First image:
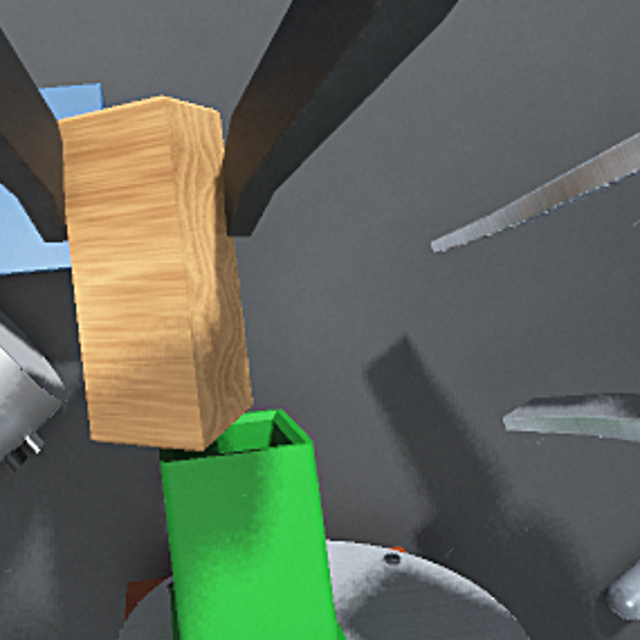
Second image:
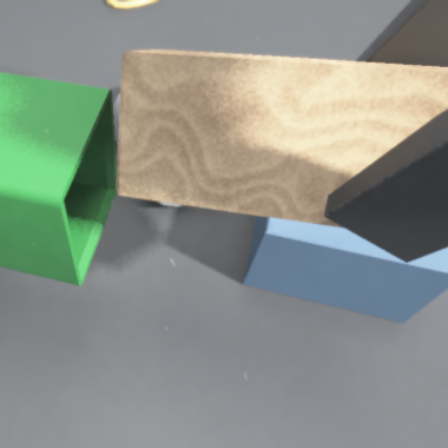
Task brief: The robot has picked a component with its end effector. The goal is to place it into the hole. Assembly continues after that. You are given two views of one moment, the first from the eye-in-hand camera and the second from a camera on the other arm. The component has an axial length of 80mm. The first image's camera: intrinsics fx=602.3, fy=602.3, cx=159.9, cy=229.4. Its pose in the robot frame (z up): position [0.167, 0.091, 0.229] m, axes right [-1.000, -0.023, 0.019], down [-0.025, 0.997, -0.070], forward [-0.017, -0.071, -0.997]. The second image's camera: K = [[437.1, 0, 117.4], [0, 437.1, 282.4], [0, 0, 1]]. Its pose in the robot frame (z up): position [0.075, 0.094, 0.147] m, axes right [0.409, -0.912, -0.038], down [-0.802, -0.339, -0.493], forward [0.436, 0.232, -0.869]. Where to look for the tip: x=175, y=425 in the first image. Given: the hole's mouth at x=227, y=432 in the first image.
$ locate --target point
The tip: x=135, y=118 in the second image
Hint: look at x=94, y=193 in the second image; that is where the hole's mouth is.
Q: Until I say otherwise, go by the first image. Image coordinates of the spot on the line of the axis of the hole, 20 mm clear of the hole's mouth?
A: x=218, y=361
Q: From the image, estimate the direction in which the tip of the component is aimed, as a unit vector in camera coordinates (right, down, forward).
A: [0.11, 0.99, 0.01]
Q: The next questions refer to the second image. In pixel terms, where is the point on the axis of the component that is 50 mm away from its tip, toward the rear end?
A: x=346, y=139
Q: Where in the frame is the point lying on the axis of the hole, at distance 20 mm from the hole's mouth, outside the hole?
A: x=166, y=208
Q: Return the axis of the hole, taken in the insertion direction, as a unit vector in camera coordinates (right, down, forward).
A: [-0.96, -0.22, 0.17]
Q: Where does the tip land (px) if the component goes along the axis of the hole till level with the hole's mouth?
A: x=107, y=113
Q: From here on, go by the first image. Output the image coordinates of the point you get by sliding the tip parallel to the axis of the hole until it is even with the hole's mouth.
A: x=179, y=454
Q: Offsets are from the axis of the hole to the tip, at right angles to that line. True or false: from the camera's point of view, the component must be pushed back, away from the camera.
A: True
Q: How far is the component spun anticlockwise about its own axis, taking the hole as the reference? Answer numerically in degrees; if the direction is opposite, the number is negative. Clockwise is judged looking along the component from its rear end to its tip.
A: -31
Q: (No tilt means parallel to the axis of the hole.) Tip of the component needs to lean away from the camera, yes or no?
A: No
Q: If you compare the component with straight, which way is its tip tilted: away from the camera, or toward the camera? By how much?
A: Away from the camera, 4 degrees
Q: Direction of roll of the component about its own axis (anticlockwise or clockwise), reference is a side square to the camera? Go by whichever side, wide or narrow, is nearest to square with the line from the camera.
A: clockwise
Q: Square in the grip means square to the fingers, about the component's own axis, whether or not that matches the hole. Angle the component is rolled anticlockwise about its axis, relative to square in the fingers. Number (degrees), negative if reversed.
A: -31
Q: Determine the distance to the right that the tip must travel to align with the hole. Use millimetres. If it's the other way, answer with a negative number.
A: 13.7
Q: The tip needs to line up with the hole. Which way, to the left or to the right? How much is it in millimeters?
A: right, 13.7 mm
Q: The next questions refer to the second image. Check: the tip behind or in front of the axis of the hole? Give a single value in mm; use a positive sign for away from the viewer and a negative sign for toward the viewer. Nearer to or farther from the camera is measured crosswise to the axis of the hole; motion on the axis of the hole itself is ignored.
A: -0.5
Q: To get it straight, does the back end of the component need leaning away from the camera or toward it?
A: Away from the camera
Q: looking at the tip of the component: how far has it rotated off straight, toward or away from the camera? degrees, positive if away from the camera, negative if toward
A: +3°
